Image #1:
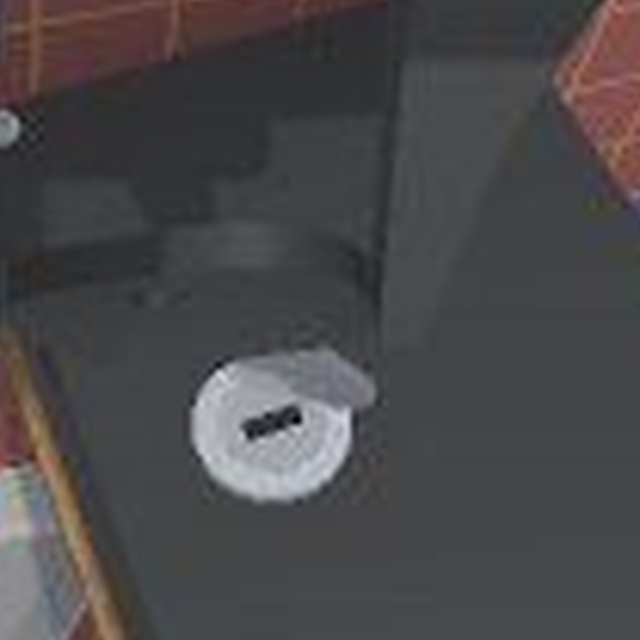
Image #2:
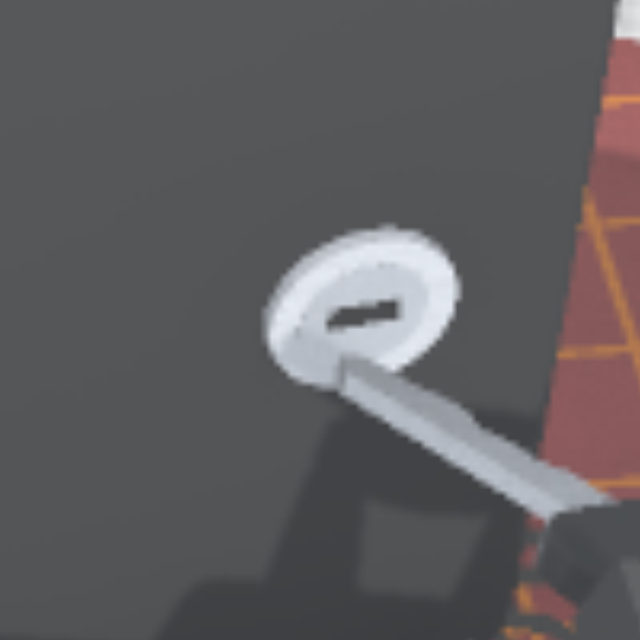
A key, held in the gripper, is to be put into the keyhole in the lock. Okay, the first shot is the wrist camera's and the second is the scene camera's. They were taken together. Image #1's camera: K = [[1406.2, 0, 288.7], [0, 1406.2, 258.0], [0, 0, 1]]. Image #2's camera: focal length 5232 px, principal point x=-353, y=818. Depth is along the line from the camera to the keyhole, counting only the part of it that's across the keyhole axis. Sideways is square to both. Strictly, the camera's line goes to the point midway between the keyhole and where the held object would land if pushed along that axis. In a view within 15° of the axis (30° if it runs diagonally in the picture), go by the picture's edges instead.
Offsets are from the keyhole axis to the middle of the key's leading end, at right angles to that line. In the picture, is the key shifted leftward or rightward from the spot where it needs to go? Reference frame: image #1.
It's shifted rightward.

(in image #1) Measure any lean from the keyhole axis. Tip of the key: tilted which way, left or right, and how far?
17.8° to the right

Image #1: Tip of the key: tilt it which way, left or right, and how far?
17.8° to the left

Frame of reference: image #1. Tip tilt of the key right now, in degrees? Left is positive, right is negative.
-17.8°

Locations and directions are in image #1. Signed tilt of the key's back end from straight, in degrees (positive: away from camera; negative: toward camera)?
-20.0°

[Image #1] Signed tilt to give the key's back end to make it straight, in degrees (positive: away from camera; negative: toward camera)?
+20.0°

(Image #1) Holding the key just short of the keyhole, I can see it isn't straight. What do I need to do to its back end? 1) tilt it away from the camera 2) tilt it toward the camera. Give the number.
1

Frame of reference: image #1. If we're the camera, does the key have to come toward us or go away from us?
away from us

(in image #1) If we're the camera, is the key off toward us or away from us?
toward us

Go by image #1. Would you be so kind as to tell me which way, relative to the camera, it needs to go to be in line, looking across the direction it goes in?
Away from the camera

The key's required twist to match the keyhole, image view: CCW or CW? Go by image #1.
CCW

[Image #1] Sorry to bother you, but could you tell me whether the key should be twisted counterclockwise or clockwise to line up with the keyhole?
Counterclockwise
